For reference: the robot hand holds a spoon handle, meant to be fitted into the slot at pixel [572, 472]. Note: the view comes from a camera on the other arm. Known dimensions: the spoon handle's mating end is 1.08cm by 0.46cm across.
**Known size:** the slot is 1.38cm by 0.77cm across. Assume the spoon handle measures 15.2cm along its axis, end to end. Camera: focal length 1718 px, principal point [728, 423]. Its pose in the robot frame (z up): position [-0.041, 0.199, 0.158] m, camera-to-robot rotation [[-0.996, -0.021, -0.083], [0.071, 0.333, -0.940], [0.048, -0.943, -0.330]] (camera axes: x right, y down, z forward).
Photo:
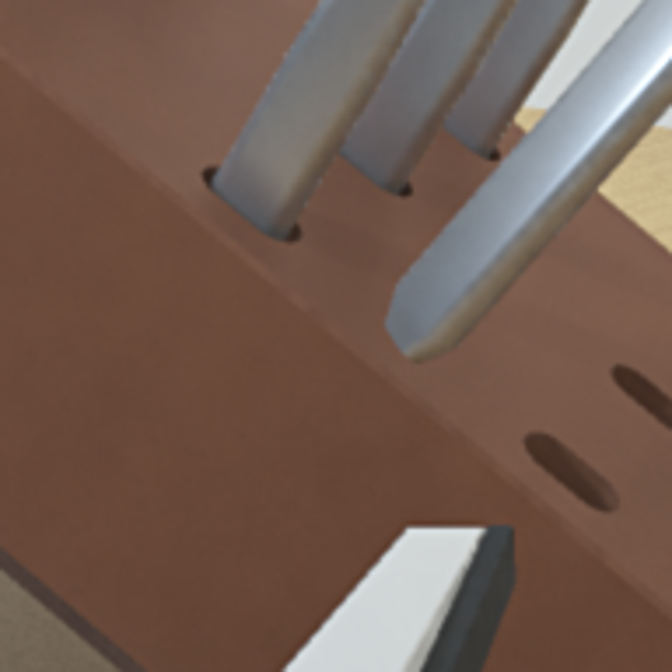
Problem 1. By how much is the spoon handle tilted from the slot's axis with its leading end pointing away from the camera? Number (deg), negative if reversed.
-10.9
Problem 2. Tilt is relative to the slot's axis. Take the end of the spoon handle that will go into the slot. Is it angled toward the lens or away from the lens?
Toward the lens
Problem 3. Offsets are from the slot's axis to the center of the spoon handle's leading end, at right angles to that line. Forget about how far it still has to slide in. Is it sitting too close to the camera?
Yes
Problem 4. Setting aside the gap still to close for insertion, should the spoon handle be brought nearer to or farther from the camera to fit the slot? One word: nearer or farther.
farther
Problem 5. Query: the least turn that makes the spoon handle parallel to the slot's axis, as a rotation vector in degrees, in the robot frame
[-8, 7, -6]
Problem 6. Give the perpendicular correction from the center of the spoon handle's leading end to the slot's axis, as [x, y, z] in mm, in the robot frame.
[-22.3, -9.7, -11.7]
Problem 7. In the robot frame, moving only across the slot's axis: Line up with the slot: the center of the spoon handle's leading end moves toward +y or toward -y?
-y
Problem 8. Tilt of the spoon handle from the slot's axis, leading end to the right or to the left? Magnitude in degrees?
left, 5.7°
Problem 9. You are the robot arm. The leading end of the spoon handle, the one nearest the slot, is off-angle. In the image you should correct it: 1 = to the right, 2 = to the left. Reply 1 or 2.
1
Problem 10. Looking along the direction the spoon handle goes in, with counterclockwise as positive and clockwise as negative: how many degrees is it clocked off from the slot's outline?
-33.2°
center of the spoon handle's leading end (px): [402, 343]
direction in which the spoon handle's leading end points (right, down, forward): [-0.67, 0.71, 0.23]
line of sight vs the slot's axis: 60.9°
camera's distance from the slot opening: 20.1 cm
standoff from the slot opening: 8.2 mm
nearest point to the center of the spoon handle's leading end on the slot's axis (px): [610, 422]
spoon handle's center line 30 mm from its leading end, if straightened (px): [553, 122]
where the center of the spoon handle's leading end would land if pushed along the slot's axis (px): [364, 398]
